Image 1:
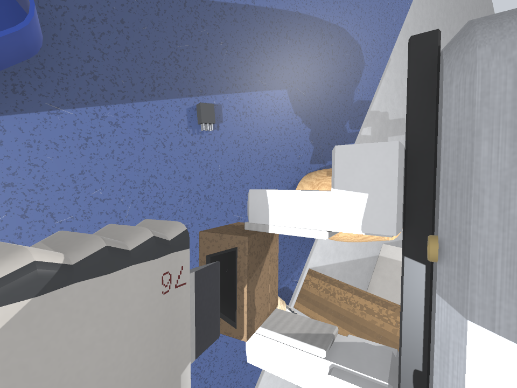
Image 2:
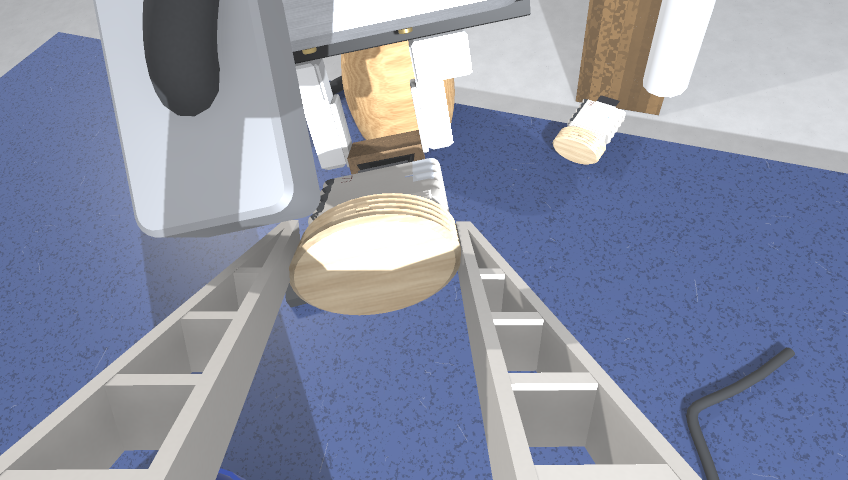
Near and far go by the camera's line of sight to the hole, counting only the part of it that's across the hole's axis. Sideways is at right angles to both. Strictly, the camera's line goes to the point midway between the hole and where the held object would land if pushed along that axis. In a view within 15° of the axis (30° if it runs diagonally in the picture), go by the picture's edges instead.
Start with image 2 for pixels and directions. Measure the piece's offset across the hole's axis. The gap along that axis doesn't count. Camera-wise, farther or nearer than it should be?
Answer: Nearer

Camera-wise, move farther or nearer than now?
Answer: Farther

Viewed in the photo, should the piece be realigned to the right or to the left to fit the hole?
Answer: Right

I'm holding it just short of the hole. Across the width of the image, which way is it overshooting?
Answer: To the left.
